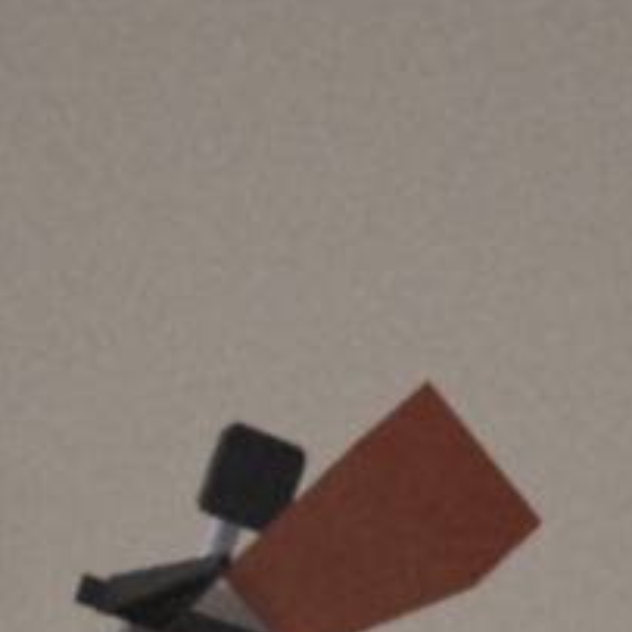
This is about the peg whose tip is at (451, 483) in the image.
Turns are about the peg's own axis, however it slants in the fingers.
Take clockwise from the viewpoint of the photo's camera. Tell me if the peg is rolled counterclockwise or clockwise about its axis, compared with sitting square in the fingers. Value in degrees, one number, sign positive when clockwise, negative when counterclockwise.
30.5
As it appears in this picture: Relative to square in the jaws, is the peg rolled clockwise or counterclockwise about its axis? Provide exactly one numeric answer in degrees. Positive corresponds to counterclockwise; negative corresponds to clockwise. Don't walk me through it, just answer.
-30.5
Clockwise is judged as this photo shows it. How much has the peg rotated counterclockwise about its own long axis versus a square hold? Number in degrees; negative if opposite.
-30.5
